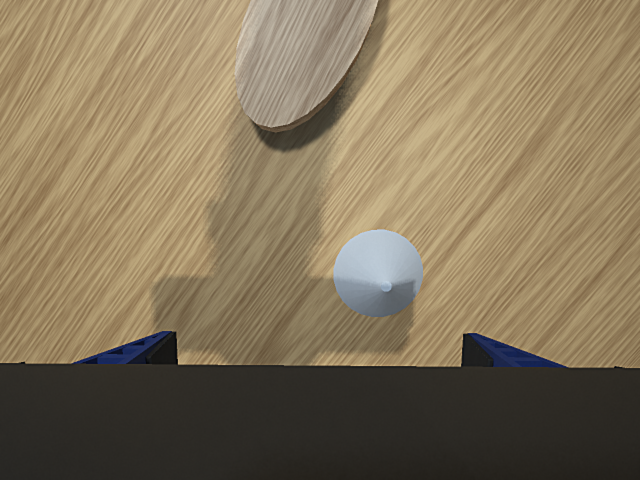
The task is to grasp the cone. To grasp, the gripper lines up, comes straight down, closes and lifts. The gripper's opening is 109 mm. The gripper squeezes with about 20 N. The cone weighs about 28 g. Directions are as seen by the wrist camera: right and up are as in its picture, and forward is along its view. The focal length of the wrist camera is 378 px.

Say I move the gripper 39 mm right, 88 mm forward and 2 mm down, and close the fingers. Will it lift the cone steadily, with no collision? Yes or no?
No

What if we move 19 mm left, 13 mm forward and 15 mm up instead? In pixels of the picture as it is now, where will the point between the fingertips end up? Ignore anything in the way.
(274, 304)

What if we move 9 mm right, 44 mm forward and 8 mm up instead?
(337, 307)

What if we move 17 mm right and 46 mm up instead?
(364, 228)

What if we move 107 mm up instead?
(319, 71)
